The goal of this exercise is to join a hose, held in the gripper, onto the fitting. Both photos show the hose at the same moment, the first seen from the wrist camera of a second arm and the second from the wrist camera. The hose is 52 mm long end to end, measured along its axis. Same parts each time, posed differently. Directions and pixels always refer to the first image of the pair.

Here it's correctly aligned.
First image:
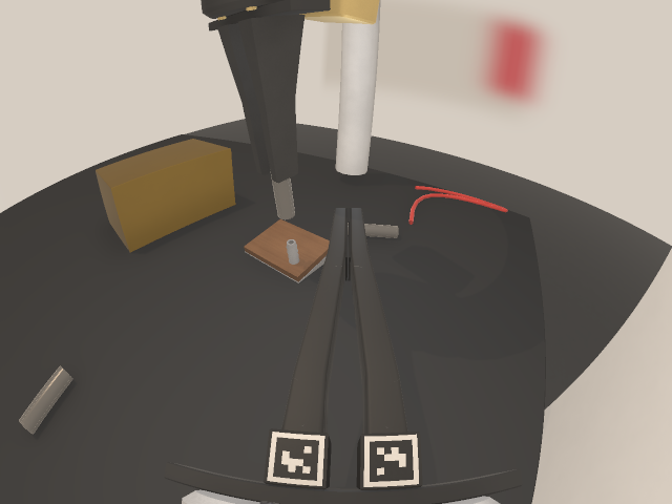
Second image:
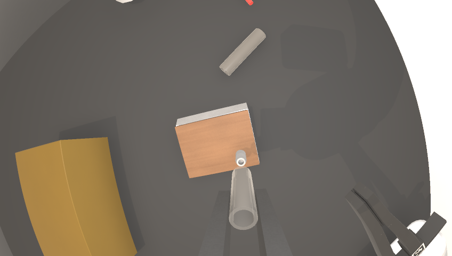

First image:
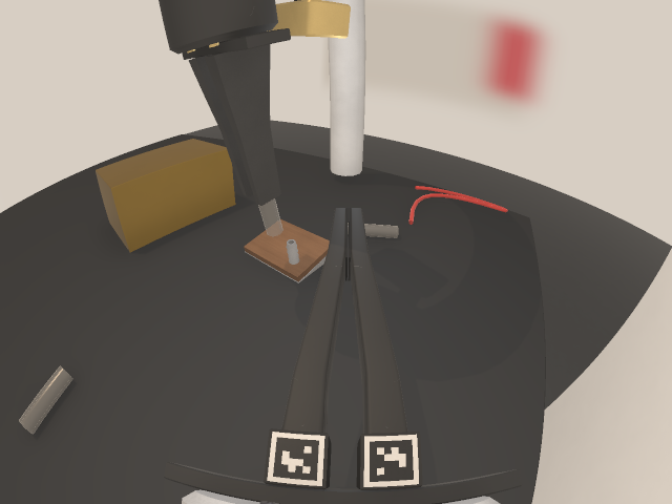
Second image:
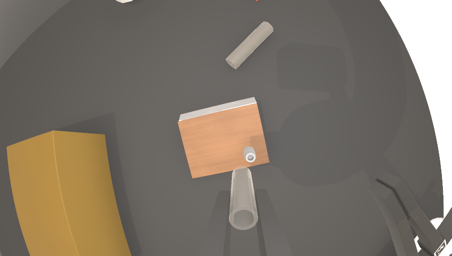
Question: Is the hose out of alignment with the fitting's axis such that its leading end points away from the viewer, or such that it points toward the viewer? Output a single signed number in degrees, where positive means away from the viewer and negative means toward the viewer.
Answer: +2
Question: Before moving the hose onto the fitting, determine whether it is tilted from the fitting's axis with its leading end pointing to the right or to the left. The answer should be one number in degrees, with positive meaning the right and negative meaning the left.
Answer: +4
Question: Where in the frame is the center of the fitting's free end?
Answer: (291,242)
